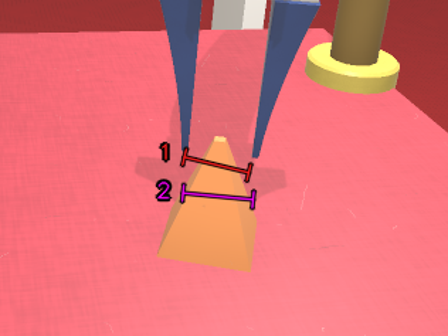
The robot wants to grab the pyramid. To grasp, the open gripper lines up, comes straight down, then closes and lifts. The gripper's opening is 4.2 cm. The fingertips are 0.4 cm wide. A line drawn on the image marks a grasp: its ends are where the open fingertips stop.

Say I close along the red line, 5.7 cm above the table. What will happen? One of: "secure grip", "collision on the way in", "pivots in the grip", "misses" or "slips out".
secure grip
